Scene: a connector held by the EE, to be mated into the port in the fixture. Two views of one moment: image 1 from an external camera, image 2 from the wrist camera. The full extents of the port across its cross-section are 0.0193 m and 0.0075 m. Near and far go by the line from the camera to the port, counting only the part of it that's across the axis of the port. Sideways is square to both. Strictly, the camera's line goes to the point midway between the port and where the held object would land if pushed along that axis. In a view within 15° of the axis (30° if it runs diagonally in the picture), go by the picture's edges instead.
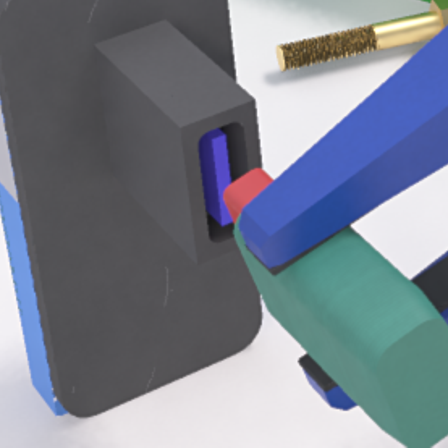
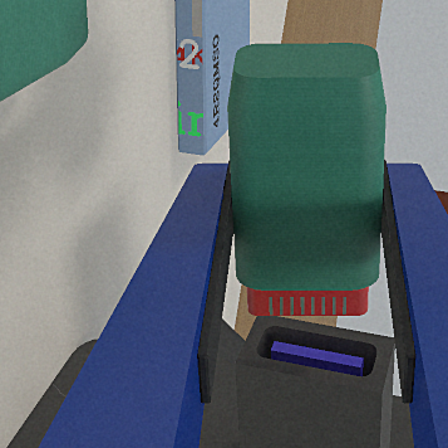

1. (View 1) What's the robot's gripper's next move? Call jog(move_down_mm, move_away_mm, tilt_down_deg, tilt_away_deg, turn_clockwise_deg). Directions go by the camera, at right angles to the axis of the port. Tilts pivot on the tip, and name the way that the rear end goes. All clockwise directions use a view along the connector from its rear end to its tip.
jog(-0.7, -1.3, 0, 0, 15)
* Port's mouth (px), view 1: [226, 183]
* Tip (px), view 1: [260, 224]
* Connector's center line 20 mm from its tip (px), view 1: [334, 296]
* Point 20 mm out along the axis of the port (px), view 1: [296, 251]
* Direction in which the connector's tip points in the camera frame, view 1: [-0.53, -0.40, 0.75]
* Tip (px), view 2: [307, 301]
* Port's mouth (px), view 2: [316, 350]
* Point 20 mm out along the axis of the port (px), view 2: [316, 251]
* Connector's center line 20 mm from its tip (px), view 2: [307, 195]
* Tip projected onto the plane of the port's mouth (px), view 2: [308, 348]
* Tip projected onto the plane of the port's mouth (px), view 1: [227, 191]
